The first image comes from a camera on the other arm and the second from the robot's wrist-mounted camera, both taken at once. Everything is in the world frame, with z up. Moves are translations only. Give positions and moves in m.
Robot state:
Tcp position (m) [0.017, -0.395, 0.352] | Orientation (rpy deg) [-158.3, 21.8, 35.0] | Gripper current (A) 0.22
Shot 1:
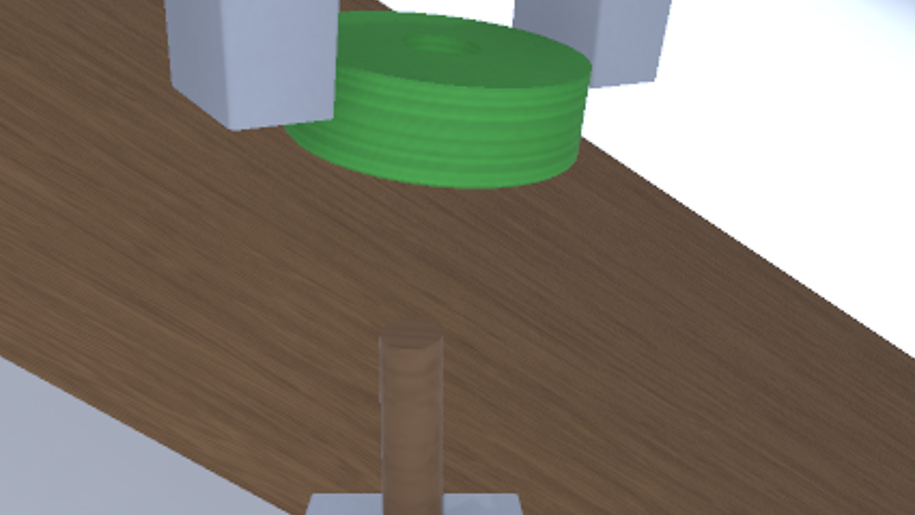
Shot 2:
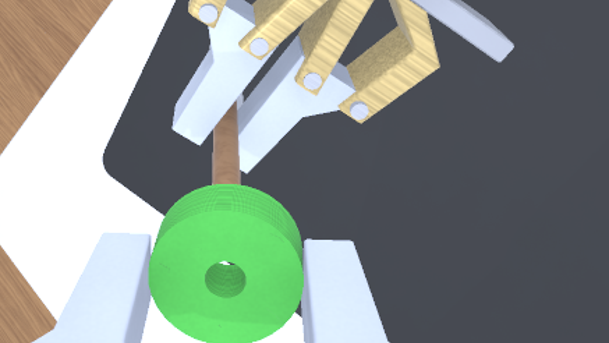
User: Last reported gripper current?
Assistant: 0.22 A

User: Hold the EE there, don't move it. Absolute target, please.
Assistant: [0.017, -0.395, 0.352]
